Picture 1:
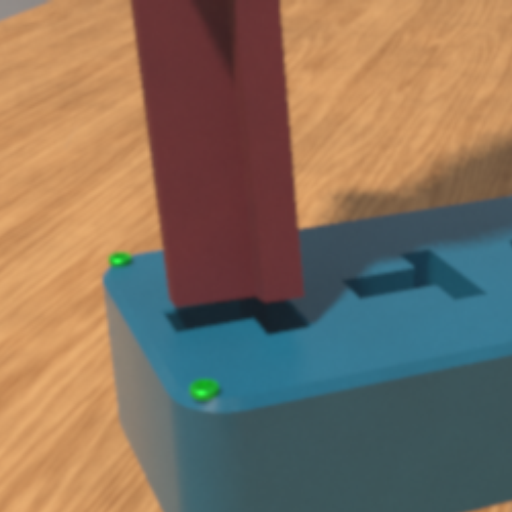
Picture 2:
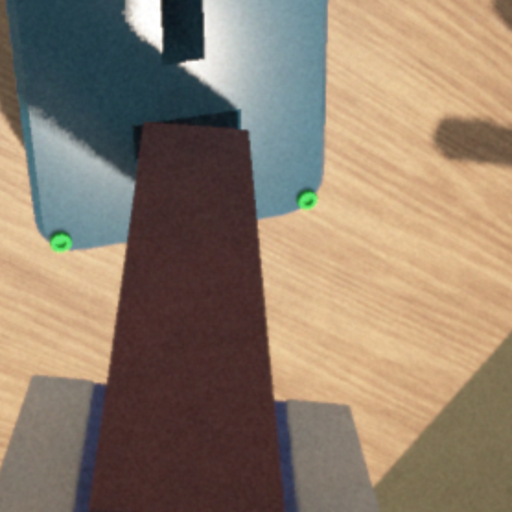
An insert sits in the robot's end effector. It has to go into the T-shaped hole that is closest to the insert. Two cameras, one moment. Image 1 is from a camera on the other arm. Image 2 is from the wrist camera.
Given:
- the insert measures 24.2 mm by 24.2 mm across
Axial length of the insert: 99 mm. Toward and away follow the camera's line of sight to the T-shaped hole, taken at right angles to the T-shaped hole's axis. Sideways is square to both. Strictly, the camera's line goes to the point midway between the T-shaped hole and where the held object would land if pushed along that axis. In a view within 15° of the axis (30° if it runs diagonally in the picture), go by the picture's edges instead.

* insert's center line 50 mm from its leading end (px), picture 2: [188, 318]
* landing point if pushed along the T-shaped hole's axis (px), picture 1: [231, 310]
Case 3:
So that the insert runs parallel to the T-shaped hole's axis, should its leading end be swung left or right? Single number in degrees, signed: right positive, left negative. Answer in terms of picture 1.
-4
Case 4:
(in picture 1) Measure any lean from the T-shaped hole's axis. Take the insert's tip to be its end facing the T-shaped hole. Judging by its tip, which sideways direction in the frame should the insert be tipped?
Left
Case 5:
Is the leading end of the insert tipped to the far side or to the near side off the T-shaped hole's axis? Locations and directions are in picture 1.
near side
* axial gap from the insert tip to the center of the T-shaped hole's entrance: 0.33 cm
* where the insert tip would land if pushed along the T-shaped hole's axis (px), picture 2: [189, 164]
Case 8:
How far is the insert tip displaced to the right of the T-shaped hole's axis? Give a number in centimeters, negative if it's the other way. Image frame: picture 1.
0.03
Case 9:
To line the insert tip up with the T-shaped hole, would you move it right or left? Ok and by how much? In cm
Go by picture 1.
left, 0.03 cm
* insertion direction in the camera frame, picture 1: [0.01, 0.81, 0.59]
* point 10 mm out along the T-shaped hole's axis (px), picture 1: [228, 264]
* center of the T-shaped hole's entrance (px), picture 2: [189, 165]
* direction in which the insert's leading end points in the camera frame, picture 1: [0.09, 0.93, 0.36]
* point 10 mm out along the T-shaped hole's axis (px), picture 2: [200, 188]
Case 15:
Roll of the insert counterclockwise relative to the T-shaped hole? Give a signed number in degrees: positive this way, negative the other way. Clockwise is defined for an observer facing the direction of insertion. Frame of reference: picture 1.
-6
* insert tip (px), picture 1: [231, 295]
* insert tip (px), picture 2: [192, 171]
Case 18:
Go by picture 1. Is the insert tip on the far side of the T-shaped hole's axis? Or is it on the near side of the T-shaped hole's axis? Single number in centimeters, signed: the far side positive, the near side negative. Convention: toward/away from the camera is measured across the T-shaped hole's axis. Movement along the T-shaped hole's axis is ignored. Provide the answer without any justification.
0.01
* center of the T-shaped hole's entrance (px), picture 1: [230, 310]
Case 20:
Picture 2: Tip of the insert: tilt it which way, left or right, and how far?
14° to the left
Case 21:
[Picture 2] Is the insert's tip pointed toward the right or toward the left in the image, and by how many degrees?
Toward the right, 14°
